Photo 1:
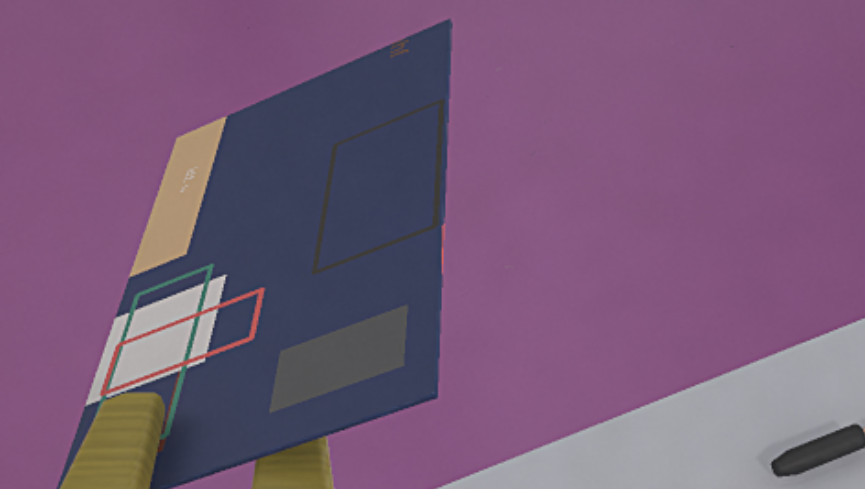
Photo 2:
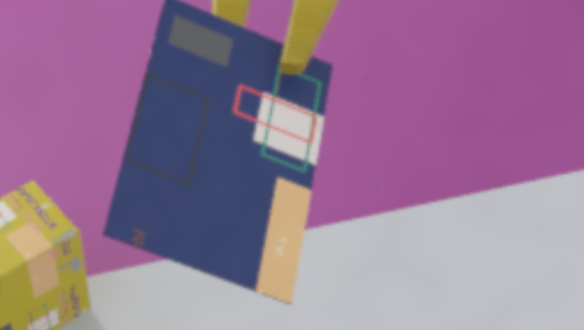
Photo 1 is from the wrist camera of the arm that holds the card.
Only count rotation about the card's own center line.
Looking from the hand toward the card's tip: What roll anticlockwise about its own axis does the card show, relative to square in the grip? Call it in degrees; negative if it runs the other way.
23.4
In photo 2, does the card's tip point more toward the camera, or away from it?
Toward
